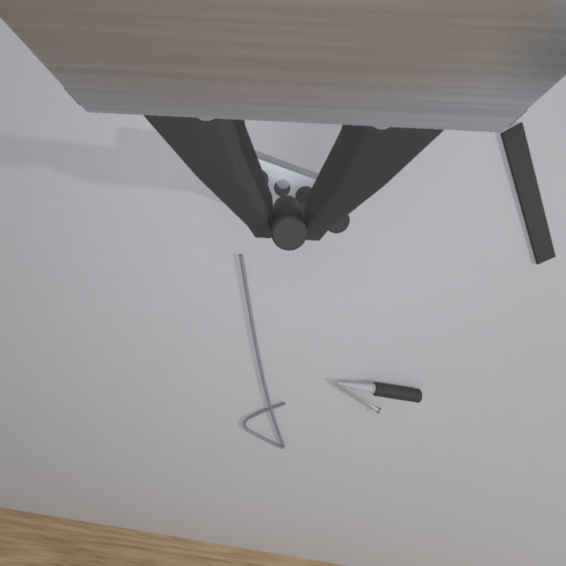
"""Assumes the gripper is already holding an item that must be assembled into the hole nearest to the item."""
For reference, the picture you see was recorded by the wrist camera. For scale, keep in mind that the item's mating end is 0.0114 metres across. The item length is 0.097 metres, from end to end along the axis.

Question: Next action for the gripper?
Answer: Swing the item's back end 2° left, pivoting on its tip. Move the item 2.7 mm left and 2.9 mm toward the top of the picture. Then slide it straight in.
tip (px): [285, 196]
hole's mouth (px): [282, 188]
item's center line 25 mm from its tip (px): [285, 203]
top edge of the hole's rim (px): [282, 179]
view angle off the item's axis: 10°
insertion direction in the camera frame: [0.03, -0.42, 0.91]
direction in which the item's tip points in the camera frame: [-0.01, -0.42, 0.91]
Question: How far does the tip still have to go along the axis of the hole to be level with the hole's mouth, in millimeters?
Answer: Unclear when looking along the axis: about 4 to 30 mm. A side view would settle it.
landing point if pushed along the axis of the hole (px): [285, 192]
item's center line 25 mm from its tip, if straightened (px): [284, 202]
